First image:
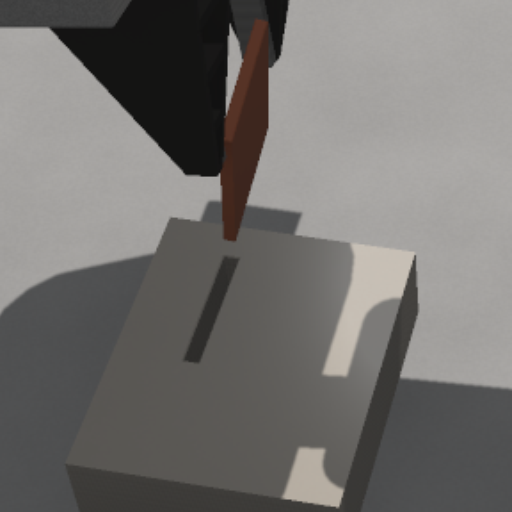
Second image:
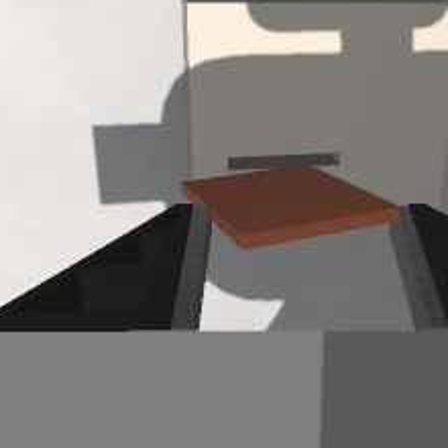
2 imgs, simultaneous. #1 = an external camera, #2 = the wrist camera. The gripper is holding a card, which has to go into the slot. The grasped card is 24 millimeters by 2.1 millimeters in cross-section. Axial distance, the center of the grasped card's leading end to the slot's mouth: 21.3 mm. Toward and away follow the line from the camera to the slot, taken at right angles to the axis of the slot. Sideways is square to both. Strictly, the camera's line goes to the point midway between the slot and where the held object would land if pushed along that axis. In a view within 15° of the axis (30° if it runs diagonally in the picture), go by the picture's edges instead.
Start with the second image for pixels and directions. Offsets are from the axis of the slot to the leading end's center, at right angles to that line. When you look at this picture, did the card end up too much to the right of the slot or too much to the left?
left
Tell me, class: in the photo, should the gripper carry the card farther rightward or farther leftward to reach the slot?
It should carry it farther rightward.
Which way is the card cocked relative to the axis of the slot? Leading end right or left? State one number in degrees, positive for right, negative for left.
-14
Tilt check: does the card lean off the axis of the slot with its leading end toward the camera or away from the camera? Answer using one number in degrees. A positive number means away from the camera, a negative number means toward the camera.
3
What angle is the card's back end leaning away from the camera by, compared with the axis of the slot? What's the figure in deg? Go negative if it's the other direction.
-3
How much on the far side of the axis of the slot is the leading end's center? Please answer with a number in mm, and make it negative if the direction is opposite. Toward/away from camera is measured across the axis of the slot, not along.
-9.9
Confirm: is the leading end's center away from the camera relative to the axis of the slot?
No
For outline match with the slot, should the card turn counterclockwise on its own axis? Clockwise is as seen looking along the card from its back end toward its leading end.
No
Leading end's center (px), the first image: (246, 182)
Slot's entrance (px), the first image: (211, 307)
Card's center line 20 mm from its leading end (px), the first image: (244, 120)
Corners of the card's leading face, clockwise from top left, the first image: (257, 125), (268, 127), (235, 242), (223, 240)
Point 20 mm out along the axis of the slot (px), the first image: (197, 232)
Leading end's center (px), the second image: (246, 178)
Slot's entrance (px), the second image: (285, 161)
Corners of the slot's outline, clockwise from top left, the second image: (227, 158), (341, 153), (340, 165), (228, 170)
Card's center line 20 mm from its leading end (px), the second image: (291, 205)
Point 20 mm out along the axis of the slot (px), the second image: (306, 198)
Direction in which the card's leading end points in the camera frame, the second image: [-0.39, -0.25, 0.89]
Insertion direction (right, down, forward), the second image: [-0.20, -0.41, 0.89]
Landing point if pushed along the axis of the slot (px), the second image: (231, 140)
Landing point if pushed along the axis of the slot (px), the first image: (258, 263)
